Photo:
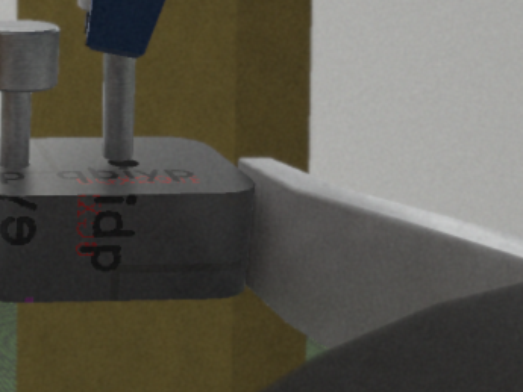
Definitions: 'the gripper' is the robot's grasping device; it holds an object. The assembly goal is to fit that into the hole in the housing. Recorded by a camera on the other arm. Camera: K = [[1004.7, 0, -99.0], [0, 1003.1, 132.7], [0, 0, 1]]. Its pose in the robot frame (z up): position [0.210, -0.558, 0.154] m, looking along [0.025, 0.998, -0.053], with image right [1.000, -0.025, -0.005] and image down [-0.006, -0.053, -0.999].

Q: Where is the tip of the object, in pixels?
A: [117, 155]

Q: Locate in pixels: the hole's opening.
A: [123, 162]

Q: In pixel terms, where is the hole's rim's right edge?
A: [139, 163]

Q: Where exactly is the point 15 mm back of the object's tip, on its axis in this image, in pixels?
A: [119, 71]

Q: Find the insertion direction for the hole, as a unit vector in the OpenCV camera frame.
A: [0.00, 0.97, 0.26]

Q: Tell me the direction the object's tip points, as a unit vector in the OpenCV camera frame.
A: [0.06, 0.93, 0.36]

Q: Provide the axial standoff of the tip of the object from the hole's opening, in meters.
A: 0.001 m

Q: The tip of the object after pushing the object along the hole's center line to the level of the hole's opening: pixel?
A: [117, 162]

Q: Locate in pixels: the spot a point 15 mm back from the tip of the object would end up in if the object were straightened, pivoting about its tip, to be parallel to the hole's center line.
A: [122, 69]

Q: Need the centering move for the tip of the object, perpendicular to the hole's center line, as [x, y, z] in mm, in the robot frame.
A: [1.1, 0.1, 0.0]

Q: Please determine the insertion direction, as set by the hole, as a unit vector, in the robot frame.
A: [0.00, 0.20, -0.98]

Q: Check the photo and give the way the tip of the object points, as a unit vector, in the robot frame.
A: [0.06, 0.30, -0.95]

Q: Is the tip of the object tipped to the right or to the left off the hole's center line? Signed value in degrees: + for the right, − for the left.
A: 2

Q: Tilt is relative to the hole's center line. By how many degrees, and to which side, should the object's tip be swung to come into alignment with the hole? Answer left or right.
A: 2 degrees, left

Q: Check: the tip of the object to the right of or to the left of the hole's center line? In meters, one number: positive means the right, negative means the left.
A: -0.001

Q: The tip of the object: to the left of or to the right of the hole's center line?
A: left

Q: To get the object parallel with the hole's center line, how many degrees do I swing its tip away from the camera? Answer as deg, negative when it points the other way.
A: -7

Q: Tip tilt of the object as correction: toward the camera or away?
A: As correction, the tip should be tilted 7° toward the camera.

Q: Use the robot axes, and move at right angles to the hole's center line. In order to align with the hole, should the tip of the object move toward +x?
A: yes
